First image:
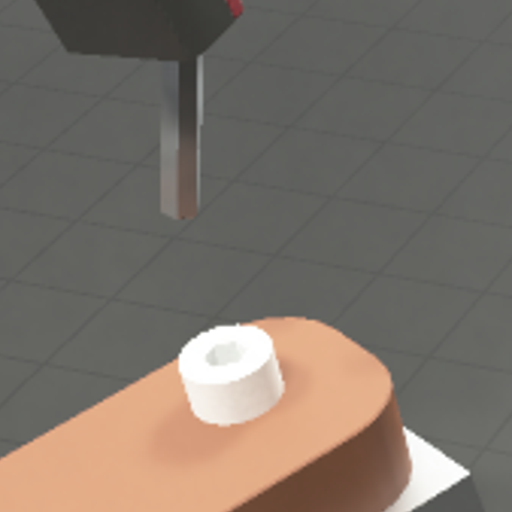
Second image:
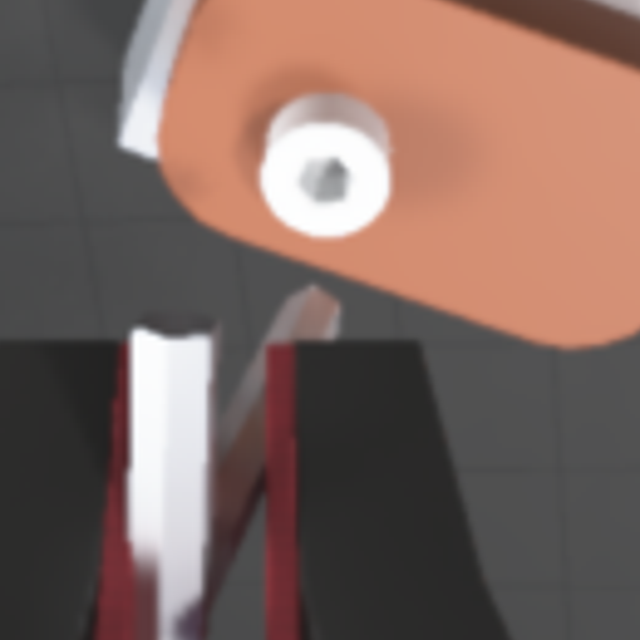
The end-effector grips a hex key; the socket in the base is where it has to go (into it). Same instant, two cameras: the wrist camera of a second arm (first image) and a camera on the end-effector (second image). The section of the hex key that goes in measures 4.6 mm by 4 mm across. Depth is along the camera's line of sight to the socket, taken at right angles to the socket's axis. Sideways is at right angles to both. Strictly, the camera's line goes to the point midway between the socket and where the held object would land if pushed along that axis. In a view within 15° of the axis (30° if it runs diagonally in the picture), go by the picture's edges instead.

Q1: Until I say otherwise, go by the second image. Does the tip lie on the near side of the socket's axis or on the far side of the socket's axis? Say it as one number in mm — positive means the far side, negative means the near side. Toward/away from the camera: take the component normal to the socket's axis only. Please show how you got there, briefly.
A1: The second image: tip at (313, 312), socket at (325, 182)
The first image: tip at (180, 210), socket at (224, 351)
Let g be the gap along the axis, d the offset away from the second image's camera, and s the offset to the right in the second image
s ≈ -0.1 mm
In the second image it looks 10.1 mm out along the axis: 0.49 g + 0.87 d = 10.1
In the first image it looks 16.7 mm out along the axis: 0.82 g + 0.44 d - 0.37 s = 16.7
Solving: g = 20.2 mm, d = 0.2 mm
Answer: 0.2
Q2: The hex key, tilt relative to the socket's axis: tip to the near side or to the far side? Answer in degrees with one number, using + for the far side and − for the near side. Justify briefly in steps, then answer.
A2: Tip at (313, 312)
30 mm back along its center line: (231, 477)
If it were straight, that would be at (291, 572)
The difference has a component of 79.0 px to the near side
At about 12.42 px/mm, that's 79.0 / 12.42 = 6.4 mm
Its back end leans asin(6.4 / 30) = 12° that way, so its tip points to the far side
Answer: 12
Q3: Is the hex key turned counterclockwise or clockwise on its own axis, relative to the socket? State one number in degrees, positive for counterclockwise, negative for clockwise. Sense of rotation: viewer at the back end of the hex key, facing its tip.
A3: 19
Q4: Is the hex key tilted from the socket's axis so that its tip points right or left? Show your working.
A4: Tip at (313, 312)
30 mm back along its center line: (231, 477)
If it were straight, that would be at (291, 572)
The difference has a component of 66.9 px left
At about 15.91 px/mm, that's 66.9 / 15.91 = 4.2 mm
Its back end leans asin(4.2 / 30) = 8° that way, so its tip points right
Answer: right
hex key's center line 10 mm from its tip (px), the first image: (180, 135)
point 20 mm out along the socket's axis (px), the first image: (181, 211)
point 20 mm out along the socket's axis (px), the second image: (315, 308)
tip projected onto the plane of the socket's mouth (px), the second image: (324, 185)
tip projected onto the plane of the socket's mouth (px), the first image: (222, 350)
